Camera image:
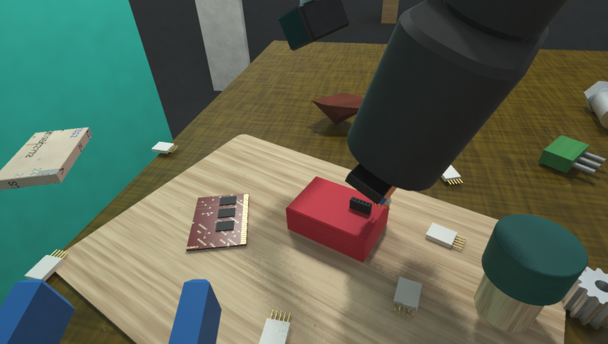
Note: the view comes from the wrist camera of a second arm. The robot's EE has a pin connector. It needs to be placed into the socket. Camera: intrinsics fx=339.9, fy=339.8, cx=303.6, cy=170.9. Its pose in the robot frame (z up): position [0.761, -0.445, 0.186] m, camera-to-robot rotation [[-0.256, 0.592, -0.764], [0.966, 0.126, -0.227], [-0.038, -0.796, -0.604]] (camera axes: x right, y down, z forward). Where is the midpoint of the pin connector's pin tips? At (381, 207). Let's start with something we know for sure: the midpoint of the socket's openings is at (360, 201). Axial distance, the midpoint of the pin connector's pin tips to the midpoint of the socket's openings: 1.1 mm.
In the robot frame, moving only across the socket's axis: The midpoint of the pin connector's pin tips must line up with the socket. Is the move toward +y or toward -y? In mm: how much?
-y, 14.2 mm
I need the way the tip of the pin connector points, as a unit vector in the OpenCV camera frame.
[0.29, 0.72, 0.63]
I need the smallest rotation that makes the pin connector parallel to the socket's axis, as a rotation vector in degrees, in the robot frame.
[-13, -8, 0]
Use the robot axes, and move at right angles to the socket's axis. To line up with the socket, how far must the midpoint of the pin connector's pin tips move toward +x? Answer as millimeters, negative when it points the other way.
-4.2
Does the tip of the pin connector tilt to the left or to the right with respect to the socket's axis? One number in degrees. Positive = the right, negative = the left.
13
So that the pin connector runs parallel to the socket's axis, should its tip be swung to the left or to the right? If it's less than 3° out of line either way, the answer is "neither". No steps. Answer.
left
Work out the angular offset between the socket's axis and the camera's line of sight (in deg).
48°
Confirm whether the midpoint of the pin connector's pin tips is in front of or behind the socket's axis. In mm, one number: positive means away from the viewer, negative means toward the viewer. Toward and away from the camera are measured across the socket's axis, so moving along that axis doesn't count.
-4.7
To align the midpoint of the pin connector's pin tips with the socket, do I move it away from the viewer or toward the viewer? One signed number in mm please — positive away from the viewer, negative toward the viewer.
4.7
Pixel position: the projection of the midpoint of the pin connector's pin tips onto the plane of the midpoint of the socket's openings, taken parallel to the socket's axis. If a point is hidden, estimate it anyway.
(381, 208)
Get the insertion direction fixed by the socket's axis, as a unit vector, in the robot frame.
[0.00, 0.00, -1.00]
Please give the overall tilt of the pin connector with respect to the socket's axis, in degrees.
15°
